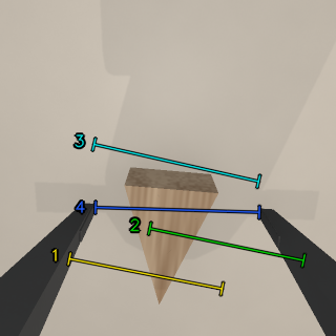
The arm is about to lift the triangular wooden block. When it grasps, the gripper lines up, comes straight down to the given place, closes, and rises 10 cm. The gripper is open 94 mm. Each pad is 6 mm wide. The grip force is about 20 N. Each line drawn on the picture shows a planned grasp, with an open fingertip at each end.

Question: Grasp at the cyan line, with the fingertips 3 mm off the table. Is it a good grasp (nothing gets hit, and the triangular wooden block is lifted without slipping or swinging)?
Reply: No
